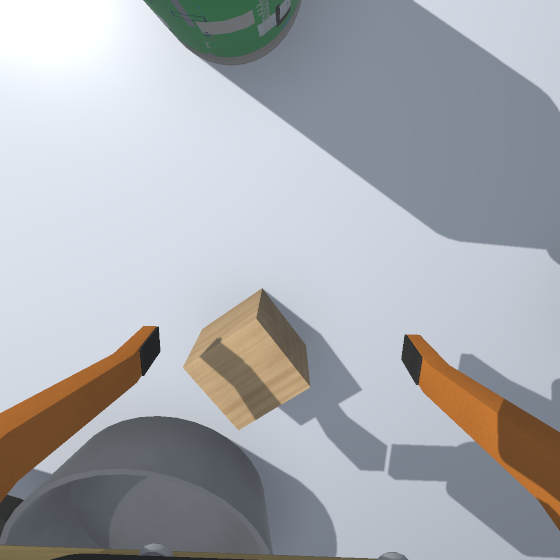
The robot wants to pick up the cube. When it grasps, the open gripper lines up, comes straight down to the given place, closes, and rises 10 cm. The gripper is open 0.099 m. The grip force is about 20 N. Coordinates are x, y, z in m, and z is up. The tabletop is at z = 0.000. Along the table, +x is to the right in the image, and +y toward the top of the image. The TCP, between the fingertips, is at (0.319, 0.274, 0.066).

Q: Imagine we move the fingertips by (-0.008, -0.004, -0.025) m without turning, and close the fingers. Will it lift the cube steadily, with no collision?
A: No
